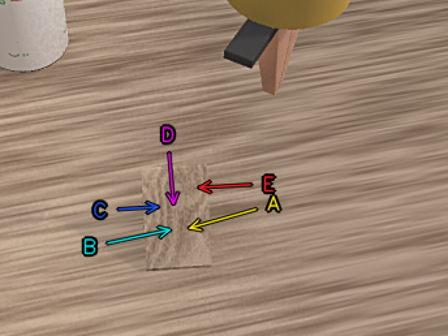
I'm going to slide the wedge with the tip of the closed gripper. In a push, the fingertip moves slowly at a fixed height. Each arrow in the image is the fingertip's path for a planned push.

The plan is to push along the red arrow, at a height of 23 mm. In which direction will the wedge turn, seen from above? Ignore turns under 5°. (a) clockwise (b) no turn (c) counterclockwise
c
